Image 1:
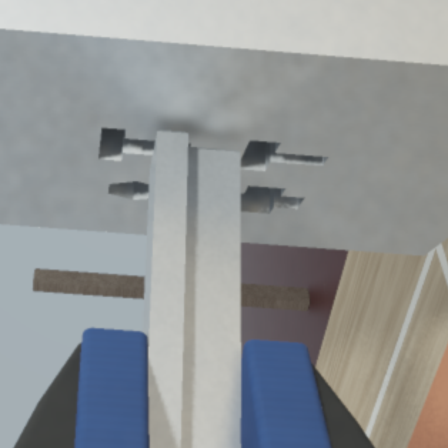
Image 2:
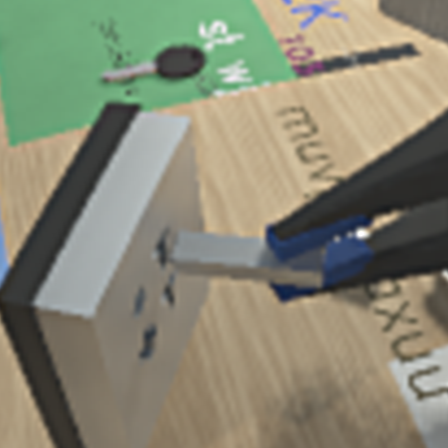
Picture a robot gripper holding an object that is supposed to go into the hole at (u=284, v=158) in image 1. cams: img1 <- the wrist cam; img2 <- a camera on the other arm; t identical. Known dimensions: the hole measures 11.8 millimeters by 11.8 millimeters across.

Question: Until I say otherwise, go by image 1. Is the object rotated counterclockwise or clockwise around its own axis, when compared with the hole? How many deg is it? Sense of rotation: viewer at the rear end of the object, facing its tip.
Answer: 0°
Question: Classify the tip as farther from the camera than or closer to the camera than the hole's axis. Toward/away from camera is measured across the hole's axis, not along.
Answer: Closer
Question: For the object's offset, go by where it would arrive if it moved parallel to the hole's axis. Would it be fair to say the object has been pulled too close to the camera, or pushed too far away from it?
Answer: pulled
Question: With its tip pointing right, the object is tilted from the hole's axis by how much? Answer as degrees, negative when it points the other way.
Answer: -1
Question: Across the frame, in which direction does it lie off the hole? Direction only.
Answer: left
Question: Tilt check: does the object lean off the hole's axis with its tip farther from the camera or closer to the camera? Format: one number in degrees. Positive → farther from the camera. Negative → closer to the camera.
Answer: +7
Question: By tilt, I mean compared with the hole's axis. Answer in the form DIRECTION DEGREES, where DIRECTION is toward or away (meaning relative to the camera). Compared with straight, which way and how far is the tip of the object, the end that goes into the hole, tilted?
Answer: away 7
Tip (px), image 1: [196, 151]
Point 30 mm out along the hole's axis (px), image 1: [282, 372]
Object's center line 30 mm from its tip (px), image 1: [191, 368]
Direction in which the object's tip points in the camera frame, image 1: [0.04, -0.89, 0.45]
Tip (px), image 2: [175, 257]
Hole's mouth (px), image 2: [170, 294]
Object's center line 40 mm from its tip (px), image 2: [307, 269]
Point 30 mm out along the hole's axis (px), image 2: [263, 312]
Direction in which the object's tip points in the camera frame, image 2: [-0.99, -0.11, 0.11]
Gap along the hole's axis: 1.8 mm
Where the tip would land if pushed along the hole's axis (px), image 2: [170, 256]
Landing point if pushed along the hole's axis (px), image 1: [196, 139]
